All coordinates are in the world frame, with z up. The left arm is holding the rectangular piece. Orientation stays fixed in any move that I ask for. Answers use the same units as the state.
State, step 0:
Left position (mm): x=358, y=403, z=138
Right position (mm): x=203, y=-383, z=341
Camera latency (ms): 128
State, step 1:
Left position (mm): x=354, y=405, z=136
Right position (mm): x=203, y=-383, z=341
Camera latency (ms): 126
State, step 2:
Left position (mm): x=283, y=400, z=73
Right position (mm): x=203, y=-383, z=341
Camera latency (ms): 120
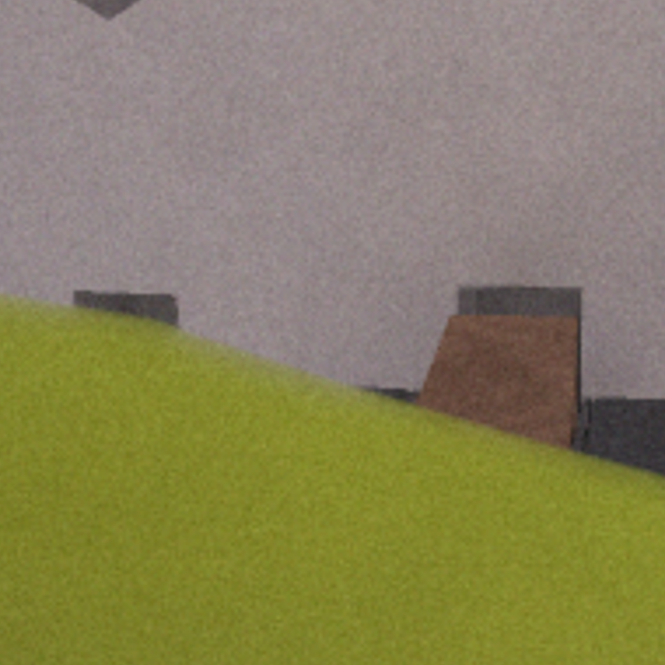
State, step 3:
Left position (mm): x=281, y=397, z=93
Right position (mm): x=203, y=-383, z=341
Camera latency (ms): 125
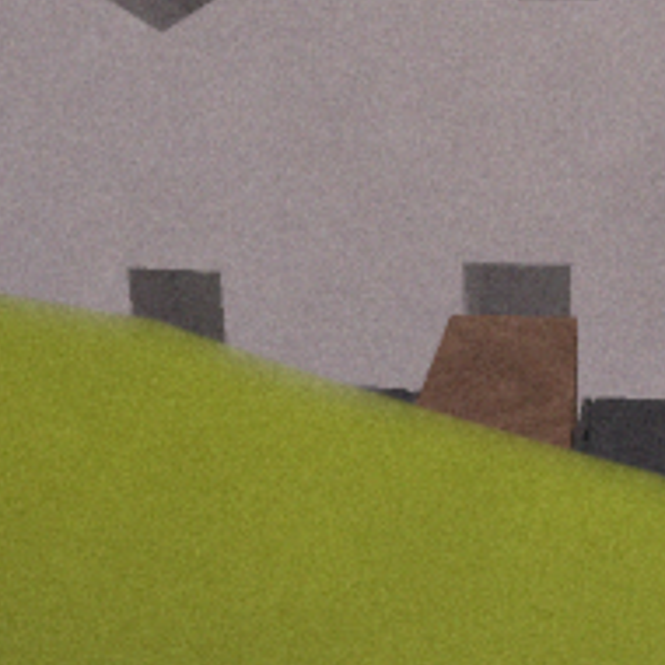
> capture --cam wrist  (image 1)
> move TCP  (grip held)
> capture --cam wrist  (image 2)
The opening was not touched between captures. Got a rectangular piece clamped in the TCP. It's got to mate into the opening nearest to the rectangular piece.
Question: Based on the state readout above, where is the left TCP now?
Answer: x=281, y=397, z=93
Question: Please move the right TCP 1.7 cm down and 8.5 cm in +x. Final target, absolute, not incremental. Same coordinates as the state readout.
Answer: x=288, y=-383, z=324
